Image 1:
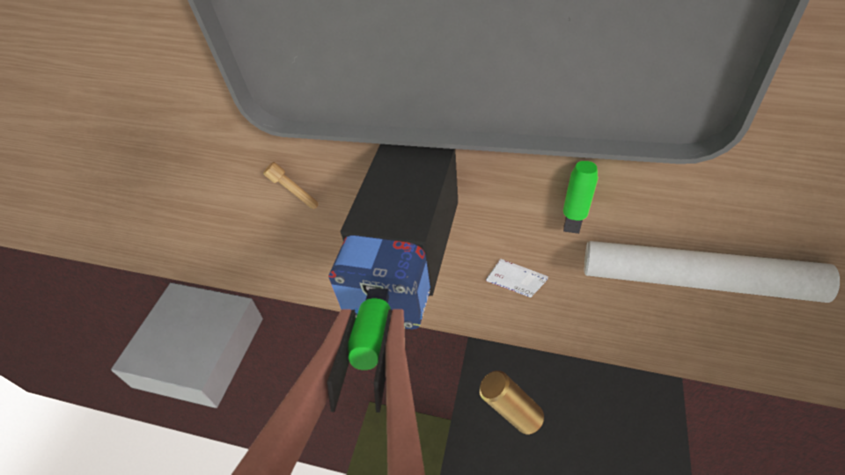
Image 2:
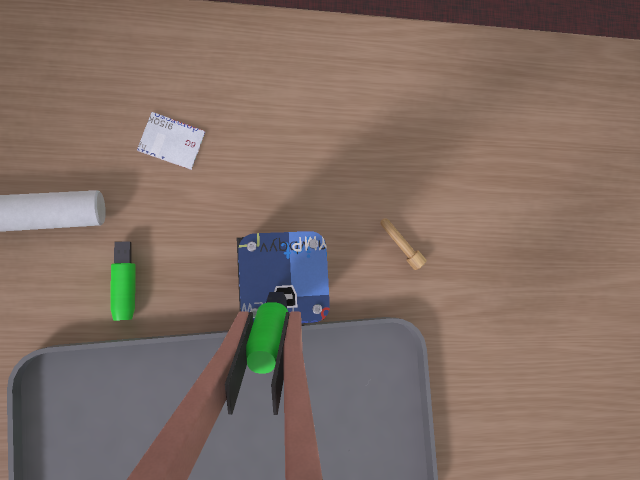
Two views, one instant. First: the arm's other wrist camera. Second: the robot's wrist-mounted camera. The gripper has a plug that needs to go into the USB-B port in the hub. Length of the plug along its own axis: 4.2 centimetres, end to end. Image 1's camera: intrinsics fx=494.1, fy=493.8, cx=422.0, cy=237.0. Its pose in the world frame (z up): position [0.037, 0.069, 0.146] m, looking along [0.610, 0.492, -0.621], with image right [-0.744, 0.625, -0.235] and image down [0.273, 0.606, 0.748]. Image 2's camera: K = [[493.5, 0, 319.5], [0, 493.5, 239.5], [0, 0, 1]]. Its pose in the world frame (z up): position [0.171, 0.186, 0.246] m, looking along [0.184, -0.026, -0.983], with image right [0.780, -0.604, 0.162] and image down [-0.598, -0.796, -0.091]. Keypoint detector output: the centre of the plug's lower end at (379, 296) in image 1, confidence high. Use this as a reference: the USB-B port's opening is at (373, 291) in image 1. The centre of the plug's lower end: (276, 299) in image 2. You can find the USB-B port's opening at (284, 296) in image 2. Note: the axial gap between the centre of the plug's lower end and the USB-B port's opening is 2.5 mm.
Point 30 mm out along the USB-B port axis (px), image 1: (349, 355)
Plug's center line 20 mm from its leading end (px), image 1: (372, 322)
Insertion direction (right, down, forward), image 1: [0.24, -0.75, 0.62]
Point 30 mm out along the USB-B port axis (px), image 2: (292, 298)
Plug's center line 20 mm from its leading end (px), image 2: (270, 325)
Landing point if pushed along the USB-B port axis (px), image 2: (276, 299)
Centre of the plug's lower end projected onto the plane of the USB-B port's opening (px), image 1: (381, 291)
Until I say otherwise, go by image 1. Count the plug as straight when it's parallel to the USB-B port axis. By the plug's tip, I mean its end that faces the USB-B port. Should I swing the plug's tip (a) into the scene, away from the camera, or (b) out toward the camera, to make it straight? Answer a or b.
b
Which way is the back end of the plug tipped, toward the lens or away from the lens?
Toward the lens
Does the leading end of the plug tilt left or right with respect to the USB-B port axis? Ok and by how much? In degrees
2° left
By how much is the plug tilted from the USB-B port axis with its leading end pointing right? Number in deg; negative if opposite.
-2
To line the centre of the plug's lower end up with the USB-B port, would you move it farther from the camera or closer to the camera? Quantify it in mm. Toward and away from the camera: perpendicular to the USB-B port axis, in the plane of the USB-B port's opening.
2.0 mm farther
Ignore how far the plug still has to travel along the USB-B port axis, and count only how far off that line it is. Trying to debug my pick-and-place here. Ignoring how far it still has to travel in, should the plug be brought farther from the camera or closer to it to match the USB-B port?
Farther
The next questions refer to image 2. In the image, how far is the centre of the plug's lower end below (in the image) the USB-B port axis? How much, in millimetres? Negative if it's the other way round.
1.0
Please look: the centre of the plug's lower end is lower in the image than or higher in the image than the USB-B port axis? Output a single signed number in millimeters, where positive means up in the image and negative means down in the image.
-1.0
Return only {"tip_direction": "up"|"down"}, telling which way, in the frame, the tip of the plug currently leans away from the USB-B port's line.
{"tip_direction": "up"}
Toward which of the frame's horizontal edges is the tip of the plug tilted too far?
Toward the top edge
